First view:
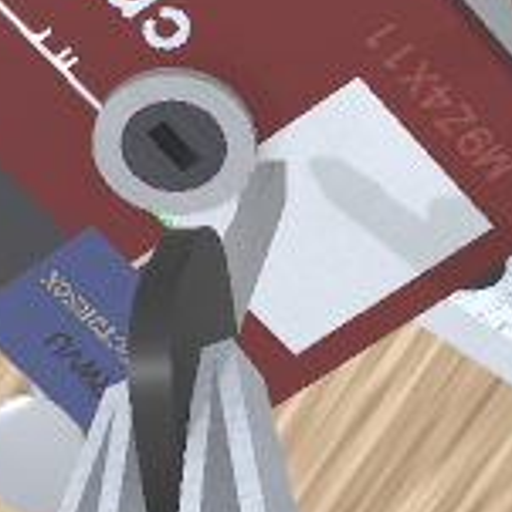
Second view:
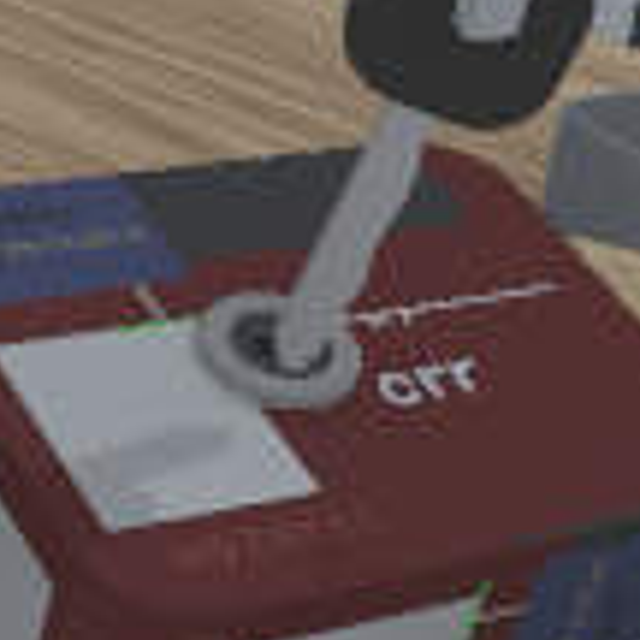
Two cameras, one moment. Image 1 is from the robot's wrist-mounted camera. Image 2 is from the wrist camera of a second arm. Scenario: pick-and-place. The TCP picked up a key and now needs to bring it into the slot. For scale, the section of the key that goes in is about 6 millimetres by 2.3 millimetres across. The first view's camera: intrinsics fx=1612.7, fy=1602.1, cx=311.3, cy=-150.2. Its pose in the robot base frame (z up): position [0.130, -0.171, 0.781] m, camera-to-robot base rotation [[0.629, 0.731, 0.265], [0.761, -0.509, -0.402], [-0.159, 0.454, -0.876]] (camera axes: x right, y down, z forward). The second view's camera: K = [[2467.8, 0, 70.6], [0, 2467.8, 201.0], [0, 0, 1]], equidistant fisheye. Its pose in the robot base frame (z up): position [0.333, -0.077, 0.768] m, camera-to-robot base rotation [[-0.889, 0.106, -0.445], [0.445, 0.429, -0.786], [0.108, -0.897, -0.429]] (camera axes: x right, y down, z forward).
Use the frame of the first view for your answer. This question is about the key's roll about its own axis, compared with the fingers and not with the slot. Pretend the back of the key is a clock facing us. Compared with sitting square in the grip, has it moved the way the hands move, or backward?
It has moved the way the hands move, 20.6°.
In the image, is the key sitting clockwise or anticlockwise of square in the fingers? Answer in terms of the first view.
clockwise
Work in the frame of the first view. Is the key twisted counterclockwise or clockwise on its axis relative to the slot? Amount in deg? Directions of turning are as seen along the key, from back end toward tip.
31.2° clockwise
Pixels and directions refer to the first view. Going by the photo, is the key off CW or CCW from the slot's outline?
It's off 31.2° CW.
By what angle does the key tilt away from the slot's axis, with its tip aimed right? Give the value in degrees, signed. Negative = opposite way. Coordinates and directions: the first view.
7.7
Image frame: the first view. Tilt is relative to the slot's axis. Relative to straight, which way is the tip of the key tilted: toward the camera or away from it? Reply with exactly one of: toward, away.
away
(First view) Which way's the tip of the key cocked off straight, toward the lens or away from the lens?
Away
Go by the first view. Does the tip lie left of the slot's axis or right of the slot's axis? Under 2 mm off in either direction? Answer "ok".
Right
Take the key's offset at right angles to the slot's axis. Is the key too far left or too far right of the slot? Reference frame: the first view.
right
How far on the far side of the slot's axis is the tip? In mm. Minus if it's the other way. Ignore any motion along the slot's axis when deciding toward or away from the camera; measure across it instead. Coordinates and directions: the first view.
-3
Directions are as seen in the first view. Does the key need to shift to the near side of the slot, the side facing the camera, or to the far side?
far
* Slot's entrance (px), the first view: (173, 146)
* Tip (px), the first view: (275, 167)
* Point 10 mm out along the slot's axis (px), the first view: (163, 196)
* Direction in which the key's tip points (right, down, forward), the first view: [0.14, -0.20, 0.97]
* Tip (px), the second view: (289, 364)
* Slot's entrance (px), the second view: (281, 343)
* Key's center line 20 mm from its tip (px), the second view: (367, 210)
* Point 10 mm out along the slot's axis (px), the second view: (302, 272)
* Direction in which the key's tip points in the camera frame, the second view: [-0.36, 0.81, 0.47]
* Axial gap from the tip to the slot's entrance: 6 mm
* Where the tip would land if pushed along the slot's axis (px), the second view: (275, 409)
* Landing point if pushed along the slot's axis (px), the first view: (278, 137)
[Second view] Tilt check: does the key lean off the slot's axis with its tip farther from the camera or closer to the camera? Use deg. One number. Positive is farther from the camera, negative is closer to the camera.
-6.6
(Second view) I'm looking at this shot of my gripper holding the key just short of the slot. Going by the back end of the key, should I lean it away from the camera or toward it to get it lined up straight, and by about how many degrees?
Toward the camera, 6.6°
